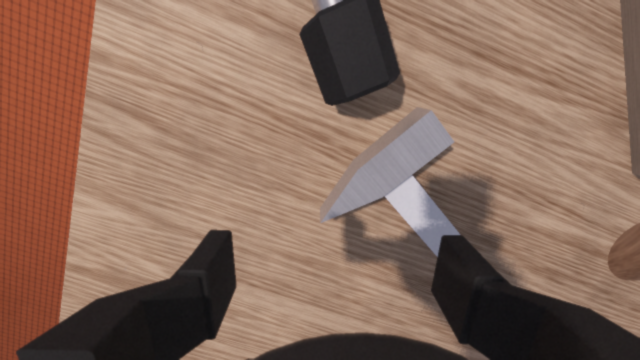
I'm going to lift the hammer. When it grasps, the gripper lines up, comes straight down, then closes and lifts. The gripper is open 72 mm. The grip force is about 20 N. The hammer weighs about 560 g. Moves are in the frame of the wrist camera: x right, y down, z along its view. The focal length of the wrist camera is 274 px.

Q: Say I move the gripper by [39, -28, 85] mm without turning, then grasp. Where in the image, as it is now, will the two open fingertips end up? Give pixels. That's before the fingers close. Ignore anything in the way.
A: [333, 180] and [440, 182]

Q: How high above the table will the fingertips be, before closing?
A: 36 mm

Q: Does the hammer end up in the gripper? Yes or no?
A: No
